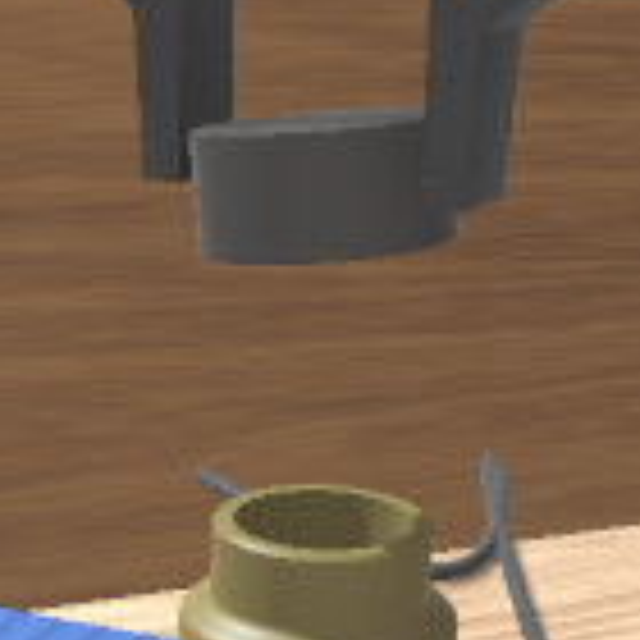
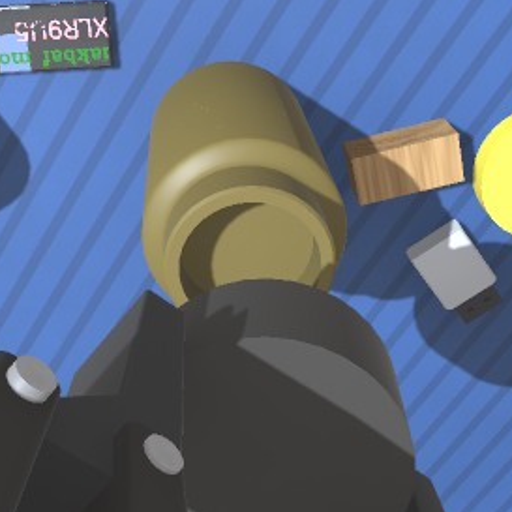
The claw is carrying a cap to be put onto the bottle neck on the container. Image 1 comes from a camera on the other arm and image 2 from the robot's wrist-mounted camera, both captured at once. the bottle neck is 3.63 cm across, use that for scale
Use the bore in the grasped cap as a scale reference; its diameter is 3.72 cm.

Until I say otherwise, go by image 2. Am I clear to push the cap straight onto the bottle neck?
No. Tilt the cap's rear end 5 deg right and 5 deg farther from the camera, pivoting on its leading end. Move the cap 1.0 mm right. Then guide it straight on.
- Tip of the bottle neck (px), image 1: (323, 518)
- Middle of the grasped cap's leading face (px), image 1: (329, 244)
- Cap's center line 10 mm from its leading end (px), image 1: (324, 182)
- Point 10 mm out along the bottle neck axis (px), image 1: (326, 460)
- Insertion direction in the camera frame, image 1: [-0.05, 0.98, 0.19]
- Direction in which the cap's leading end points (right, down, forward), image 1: [0.07, 0.99, 0.14]
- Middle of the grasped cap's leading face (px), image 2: (265, 397)
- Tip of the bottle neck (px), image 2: (250, 268)
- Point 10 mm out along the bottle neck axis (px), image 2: (253, 291)
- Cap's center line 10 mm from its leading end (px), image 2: (264, 431)
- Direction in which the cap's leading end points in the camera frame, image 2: [0.07, -0.36, 0.93]
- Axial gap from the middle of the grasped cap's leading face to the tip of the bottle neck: 46.0 mm
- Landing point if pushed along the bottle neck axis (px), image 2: (245, 267)
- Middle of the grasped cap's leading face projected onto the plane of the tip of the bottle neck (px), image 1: (317, 518)

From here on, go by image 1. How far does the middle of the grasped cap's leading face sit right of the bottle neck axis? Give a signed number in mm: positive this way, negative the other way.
-1.0

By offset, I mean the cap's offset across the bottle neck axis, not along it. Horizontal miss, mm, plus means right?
-1.0 mm

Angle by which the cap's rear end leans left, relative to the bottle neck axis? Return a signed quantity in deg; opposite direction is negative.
7

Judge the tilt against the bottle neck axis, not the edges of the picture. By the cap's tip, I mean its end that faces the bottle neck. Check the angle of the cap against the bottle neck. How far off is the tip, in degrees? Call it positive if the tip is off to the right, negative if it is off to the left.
+7°
